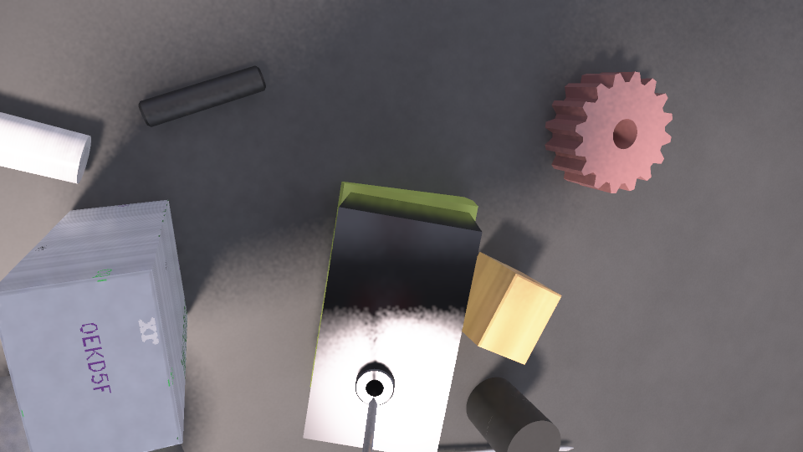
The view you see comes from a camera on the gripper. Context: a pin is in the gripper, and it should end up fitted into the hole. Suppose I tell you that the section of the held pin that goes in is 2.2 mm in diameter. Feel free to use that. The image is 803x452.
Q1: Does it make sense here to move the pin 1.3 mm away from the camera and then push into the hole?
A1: Not yet. That move goes the wrong way. Shift the pin 1.3 mm toward the camera. Then guide it straight in.

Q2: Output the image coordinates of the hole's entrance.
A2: (374, 388)

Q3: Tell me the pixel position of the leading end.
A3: (373, 397)

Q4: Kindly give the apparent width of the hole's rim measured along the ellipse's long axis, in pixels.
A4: 18

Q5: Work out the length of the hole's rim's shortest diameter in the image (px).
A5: 17

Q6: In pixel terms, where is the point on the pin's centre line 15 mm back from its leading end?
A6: (369, 430)

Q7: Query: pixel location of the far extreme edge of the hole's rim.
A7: (373, 396)

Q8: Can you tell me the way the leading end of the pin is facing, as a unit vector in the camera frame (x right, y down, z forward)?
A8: [0.01, -0.19, 0.98]

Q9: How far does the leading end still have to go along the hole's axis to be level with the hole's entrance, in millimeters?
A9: 2.7 mm
